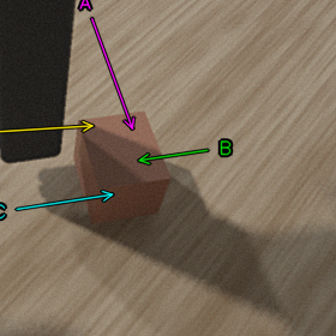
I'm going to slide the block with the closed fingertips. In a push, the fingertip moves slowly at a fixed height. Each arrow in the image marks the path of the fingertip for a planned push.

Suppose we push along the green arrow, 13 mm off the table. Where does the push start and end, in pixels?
From (207, 150) to (139, 160)

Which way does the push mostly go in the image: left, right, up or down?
left

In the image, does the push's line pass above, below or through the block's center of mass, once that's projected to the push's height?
Through it

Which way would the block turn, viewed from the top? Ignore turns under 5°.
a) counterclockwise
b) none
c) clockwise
b
